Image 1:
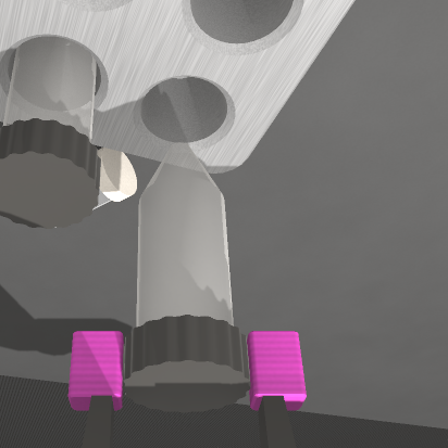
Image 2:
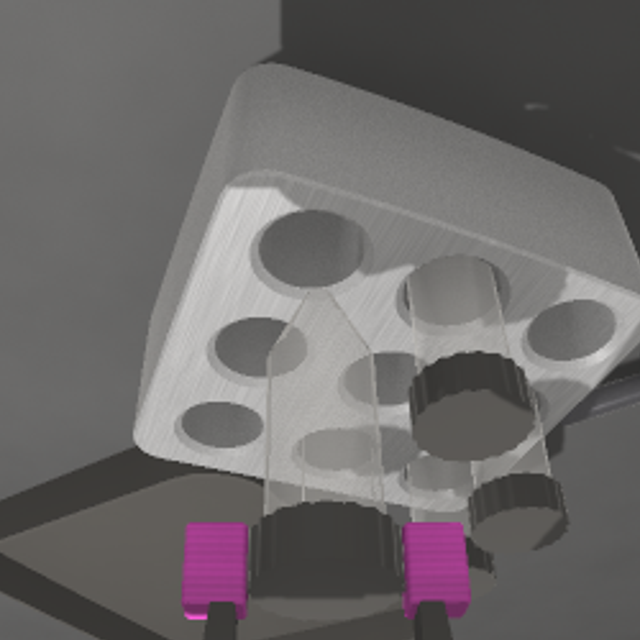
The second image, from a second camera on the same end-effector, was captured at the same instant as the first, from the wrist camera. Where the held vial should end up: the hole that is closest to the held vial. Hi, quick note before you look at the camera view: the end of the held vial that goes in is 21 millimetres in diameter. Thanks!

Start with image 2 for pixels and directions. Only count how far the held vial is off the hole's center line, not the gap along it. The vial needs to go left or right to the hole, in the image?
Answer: Left
